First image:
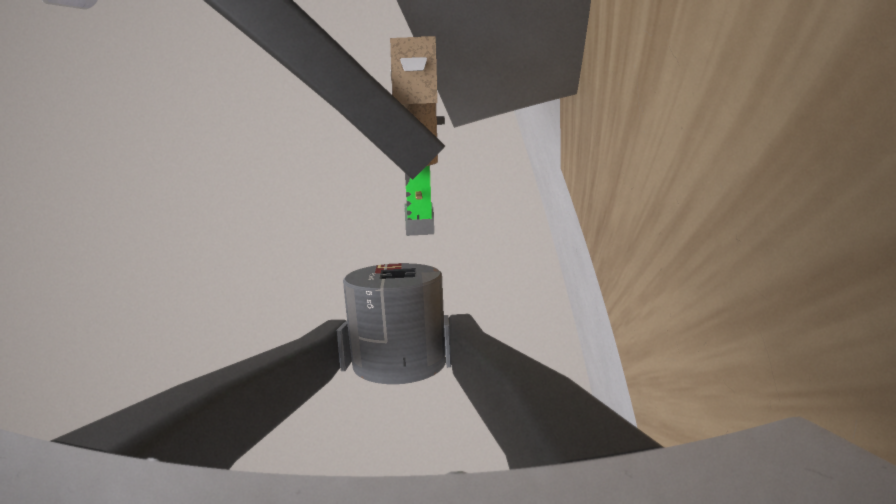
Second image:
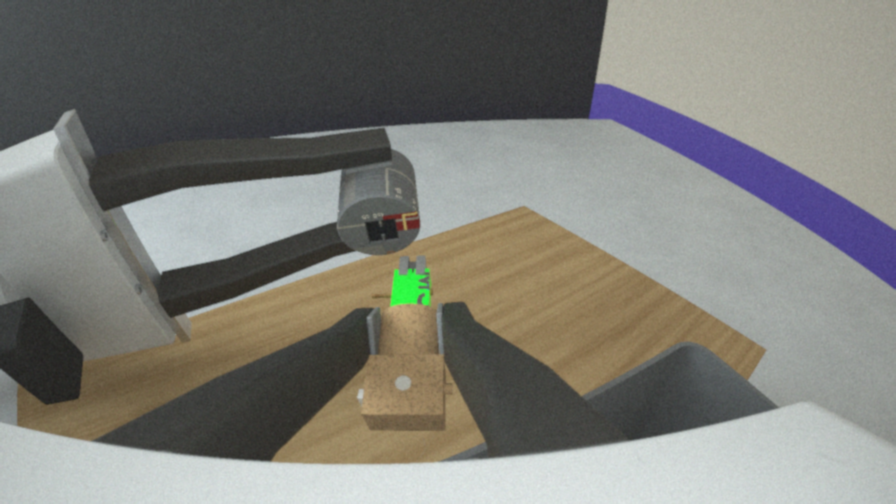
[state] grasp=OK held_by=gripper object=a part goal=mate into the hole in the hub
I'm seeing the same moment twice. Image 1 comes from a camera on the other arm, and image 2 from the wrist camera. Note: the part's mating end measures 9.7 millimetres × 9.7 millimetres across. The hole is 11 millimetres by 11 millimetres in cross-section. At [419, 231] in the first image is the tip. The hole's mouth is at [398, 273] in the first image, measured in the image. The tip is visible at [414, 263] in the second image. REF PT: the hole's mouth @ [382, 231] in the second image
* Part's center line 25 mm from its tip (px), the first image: [416, 160]
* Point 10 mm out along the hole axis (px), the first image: [396, 243]
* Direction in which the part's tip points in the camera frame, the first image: [0.03, 0.94, 0.33]
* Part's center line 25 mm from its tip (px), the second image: [410, 317]
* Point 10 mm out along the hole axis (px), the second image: [382, 249]
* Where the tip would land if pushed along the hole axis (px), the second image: [411, 241]
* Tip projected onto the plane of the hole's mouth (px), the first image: [421, 264]
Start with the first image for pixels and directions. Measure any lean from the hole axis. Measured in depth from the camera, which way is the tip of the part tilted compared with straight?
Away from the camera
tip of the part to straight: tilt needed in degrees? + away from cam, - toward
-7°
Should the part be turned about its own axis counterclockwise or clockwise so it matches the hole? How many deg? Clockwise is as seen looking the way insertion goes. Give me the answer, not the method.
0°
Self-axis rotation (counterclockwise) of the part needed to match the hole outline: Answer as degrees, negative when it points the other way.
0
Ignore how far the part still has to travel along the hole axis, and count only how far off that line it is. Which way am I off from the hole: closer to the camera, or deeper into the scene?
Deeper into the scene.
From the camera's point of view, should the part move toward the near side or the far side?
Toward the near side.
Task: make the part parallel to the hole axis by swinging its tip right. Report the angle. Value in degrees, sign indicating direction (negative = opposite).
0
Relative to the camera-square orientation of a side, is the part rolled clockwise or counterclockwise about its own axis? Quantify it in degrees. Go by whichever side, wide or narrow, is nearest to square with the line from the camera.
1° counterclockwise
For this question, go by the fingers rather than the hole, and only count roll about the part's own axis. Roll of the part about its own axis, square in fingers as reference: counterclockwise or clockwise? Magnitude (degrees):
0°
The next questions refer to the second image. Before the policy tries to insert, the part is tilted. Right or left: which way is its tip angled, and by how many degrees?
Right, 7 degrees
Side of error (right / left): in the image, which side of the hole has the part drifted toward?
Right
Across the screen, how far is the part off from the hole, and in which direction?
11.6 mm to the right
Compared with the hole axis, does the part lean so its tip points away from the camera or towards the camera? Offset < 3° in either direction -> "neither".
neither
